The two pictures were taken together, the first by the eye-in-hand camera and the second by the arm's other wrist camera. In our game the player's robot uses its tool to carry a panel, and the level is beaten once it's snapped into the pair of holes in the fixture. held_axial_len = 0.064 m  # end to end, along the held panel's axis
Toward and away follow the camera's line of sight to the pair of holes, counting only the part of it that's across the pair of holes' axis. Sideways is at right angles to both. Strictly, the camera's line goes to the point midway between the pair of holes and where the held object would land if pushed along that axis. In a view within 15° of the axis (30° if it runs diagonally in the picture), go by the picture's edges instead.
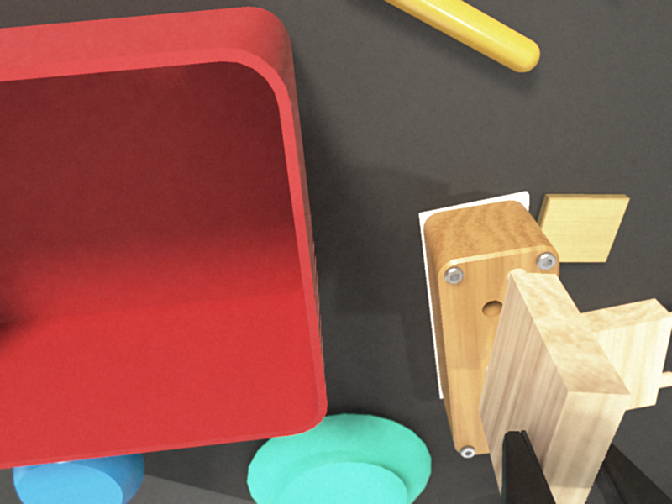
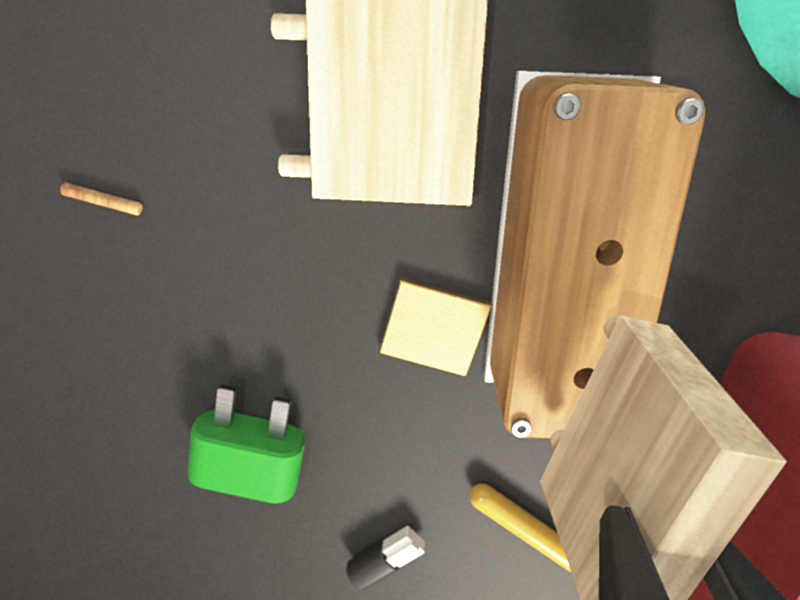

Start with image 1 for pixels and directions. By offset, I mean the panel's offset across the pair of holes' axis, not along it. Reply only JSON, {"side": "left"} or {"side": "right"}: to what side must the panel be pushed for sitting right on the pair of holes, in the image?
{"side": "left"}
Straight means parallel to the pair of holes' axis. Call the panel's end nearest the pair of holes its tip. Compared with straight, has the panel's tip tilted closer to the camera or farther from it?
Farther from the camera.
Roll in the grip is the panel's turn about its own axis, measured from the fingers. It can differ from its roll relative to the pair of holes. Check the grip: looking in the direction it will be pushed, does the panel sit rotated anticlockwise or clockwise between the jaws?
It sits rotated clockwise between the jaws.
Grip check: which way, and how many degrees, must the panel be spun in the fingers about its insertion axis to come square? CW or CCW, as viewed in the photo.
CCW 2°
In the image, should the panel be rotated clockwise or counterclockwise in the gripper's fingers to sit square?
counterclockwise
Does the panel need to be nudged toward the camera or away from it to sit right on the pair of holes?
Away from it
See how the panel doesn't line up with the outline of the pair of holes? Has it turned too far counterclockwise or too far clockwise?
clockwise
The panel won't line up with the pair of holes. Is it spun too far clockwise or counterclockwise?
It's spun 12° too far clockwise.
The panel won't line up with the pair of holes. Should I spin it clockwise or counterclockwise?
Spin it 12° counterclockwise.
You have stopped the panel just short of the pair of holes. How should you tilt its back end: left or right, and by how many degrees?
Right, 2°
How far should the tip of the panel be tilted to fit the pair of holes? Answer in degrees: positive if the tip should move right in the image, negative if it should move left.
-2°
